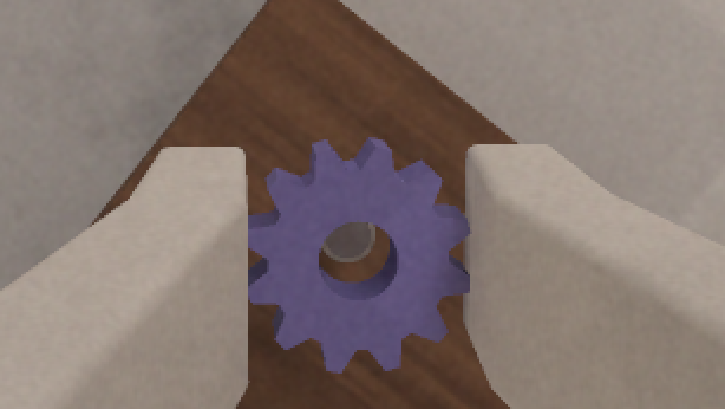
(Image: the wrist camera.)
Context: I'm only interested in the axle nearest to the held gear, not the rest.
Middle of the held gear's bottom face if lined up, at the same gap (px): (352, 245)
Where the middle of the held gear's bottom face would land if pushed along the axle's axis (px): (347, 235)
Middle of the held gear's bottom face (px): (351, 245)
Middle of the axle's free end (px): (347, 235)
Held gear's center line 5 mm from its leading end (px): (355, 254)
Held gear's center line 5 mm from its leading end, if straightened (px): (355, 254)
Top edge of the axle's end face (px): (347, 212)
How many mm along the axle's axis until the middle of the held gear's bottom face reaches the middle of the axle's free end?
Can't tell exactly from nearly end-on: about 1 to 20 mm. A look from the side would help.
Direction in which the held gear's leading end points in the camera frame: [0.02, -0.11, 0.99]
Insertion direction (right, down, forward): [0.02, -0.11, 0.99]
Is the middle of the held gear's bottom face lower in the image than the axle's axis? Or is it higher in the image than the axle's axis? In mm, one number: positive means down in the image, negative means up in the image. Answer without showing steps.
0
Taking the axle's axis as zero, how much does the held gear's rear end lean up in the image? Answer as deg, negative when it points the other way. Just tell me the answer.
0
